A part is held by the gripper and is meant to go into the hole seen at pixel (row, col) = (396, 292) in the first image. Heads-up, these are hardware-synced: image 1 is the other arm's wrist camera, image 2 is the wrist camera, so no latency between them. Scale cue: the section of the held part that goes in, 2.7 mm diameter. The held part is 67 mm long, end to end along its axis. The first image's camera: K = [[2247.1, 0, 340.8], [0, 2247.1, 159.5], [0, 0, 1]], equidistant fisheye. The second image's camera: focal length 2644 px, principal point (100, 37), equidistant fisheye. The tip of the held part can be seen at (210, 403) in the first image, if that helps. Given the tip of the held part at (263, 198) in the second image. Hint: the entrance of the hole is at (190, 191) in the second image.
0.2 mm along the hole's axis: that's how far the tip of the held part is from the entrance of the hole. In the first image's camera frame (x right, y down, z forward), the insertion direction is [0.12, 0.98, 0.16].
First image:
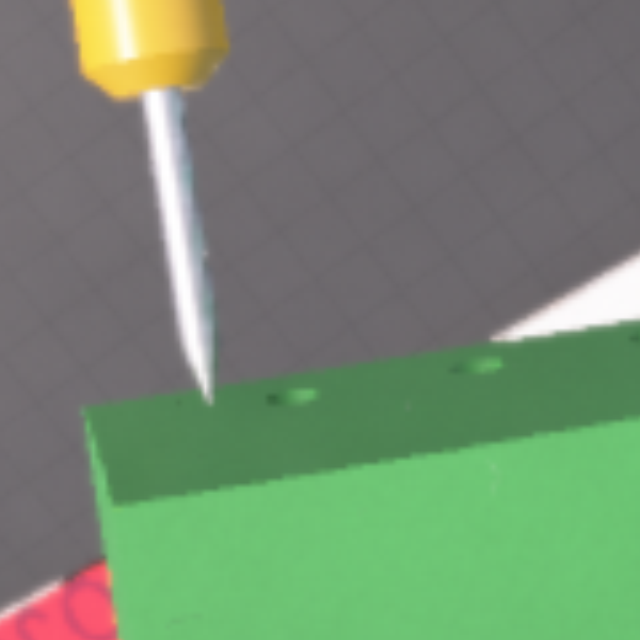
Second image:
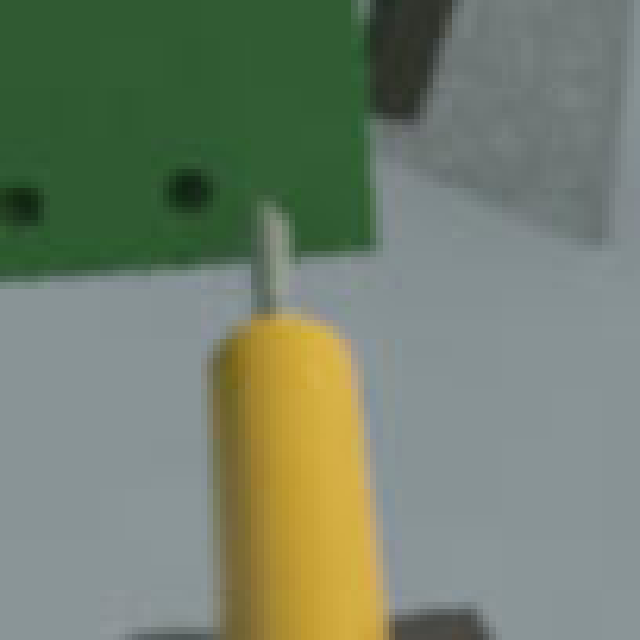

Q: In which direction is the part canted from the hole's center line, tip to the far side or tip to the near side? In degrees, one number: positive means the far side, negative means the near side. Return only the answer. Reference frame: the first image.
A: -12
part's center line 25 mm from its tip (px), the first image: (152, 34)
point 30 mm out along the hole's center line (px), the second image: (189, 343)
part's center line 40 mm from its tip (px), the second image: (294, 535)
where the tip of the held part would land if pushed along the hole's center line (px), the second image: (263, 197)
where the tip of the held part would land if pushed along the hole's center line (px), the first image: (211, 406)
